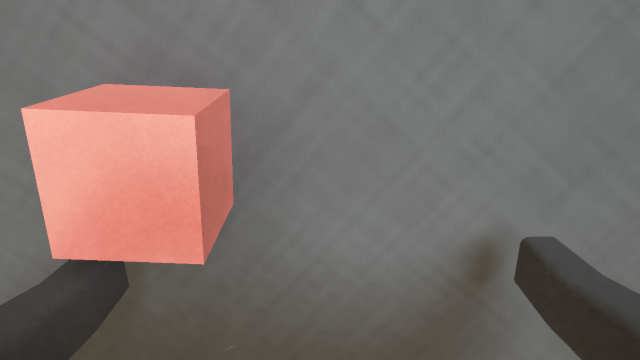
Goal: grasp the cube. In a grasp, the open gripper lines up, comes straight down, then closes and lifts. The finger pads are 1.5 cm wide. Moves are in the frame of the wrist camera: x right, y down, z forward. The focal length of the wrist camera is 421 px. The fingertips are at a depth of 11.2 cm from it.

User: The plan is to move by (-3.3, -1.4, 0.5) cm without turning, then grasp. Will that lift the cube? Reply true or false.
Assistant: true
